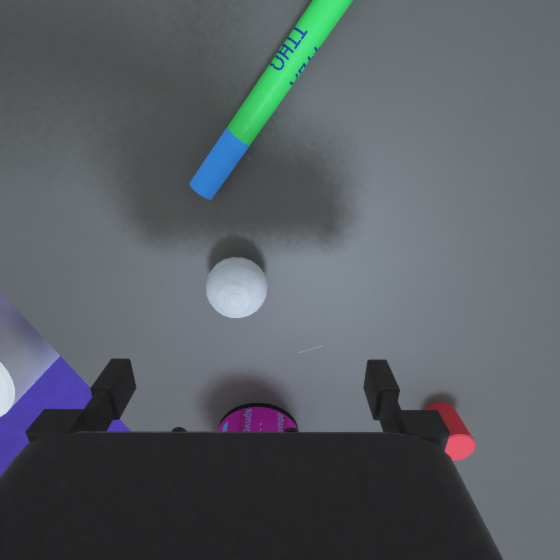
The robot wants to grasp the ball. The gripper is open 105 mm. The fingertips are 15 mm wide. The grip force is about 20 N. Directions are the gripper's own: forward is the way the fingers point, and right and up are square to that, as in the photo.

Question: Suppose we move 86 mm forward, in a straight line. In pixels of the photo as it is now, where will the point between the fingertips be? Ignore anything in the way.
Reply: (259, 289)

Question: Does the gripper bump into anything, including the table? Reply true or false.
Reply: false

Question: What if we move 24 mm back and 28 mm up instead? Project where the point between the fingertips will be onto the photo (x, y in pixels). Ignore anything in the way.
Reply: (241, 356)

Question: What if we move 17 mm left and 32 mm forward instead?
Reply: (223, 334)

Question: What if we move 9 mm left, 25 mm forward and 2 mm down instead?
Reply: (237, 344)

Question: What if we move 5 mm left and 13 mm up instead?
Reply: (237, 350)

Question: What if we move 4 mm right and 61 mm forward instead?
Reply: (263, 307)

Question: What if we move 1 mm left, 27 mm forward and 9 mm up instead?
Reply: (250, 326)

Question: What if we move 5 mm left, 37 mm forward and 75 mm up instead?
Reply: (239, 191)

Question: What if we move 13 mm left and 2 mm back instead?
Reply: (220, 377)
